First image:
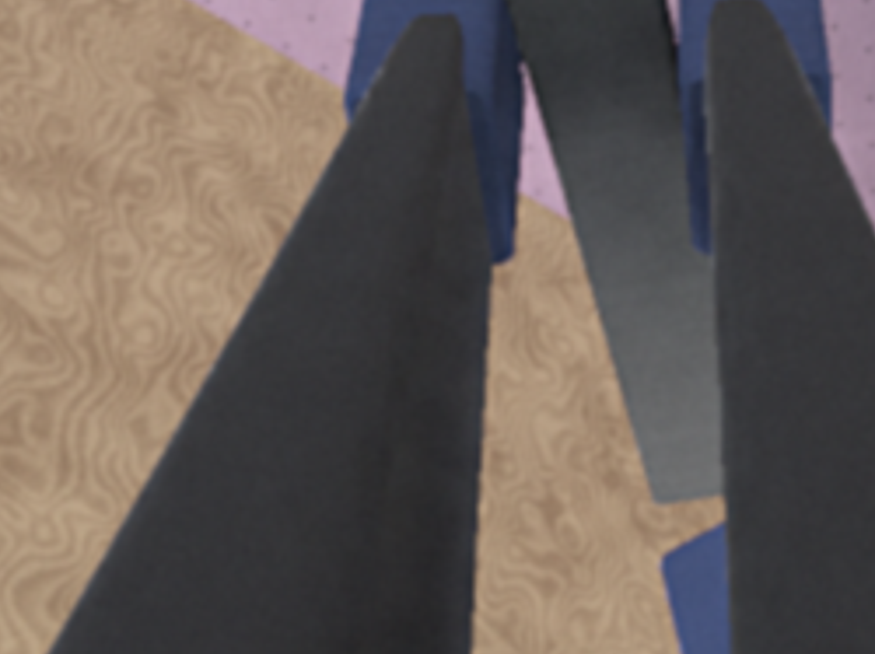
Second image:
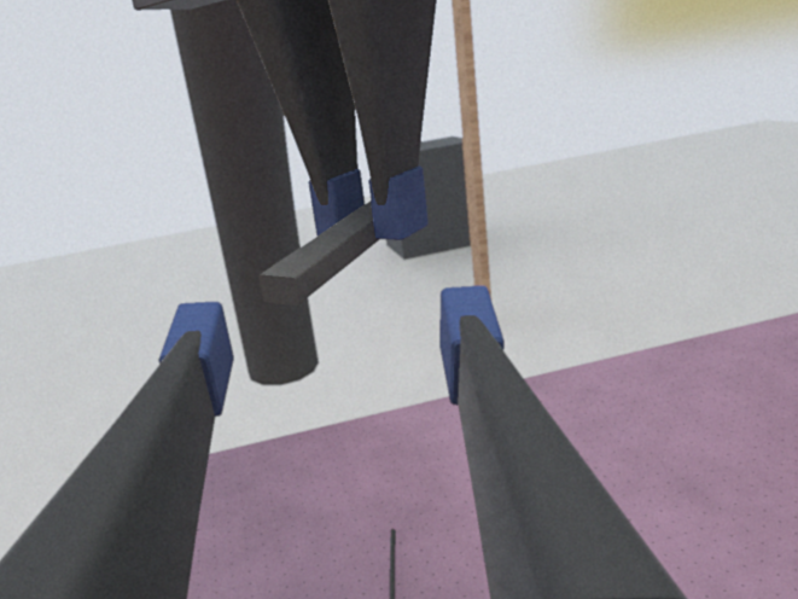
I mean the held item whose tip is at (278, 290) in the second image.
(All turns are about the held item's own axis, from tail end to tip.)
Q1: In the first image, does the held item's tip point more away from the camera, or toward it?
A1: away
